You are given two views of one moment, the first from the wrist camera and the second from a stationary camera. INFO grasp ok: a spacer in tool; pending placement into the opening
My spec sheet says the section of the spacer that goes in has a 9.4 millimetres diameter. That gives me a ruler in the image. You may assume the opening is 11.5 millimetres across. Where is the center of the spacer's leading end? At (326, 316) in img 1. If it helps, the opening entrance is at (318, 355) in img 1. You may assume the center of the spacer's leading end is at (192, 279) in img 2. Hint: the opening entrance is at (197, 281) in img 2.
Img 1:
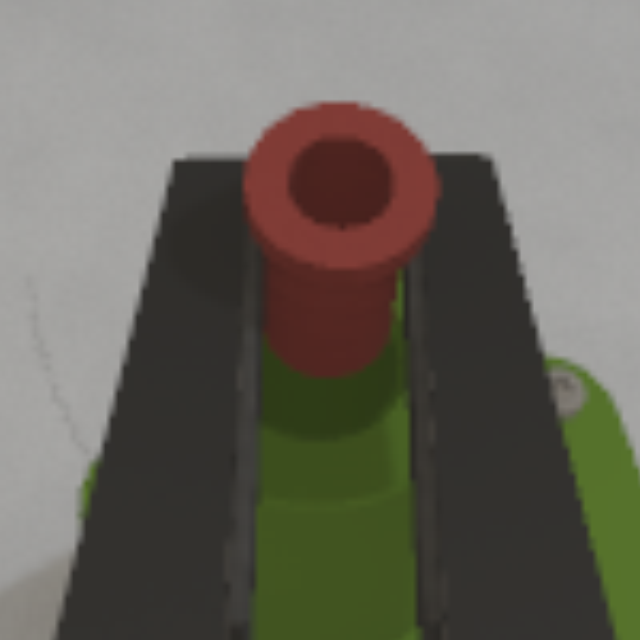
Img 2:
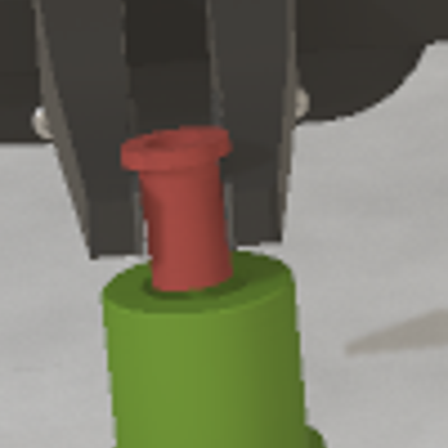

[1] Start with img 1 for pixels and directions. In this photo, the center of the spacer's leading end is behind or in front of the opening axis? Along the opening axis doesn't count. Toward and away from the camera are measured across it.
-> Behind

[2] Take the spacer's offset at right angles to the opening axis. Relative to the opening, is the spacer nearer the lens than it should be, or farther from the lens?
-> Farther

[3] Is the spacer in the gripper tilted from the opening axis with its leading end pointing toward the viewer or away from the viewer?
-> Away
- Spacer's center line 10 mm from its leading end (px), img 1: (335, 239)
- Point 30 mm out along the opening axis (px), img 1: (327, 65)
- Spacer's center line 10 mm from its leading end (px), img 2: (181, 196)
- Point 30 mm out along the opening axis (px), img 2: (174, 37)
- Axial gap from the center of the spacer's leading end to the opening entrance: 1.1 mm
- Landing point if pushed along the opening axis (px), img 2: (193, 288)
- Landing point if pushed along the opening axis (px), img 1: (326, 325)
